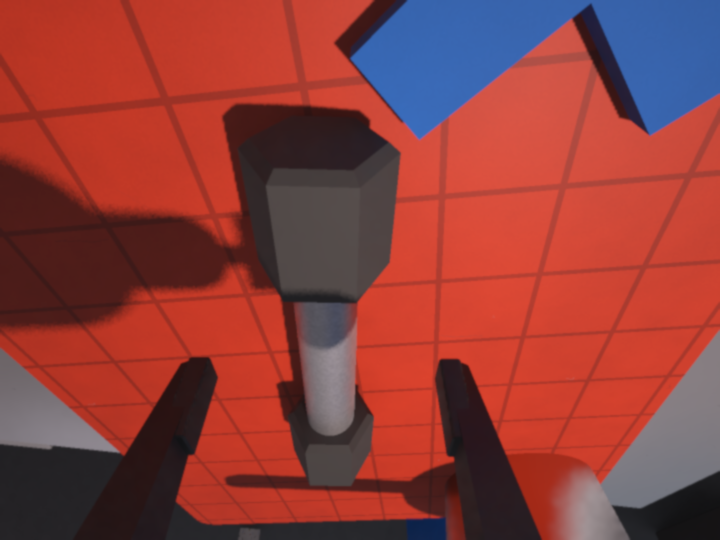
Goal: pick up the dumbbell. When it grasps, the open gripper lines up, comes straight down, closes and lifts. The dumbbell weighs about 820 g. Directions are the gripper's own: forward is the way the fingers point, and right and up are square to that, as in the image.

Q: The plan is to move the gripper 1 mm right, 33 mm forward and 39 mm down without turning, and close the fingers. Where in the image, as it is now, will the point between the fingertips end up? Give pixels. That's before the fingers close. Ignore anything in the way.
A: (336, 354)

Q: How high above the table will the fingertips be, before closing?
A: 19 mm

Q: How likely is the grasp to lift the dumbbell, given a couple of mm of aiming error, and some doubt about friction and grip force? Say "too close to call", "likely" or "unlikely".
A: too close to call
